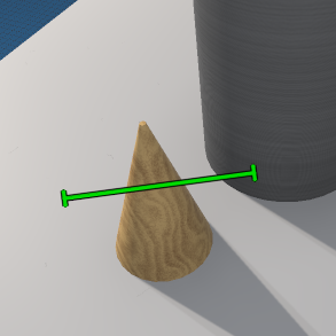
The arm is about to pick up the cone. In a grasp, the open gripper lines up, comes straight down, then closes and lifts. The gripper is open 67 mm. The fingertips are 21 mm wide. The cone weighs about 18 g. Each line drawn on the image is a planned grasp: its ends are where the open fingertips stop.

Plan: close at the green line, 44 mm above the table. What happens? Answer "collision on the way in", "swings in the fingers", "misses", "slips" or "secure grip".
secure grip
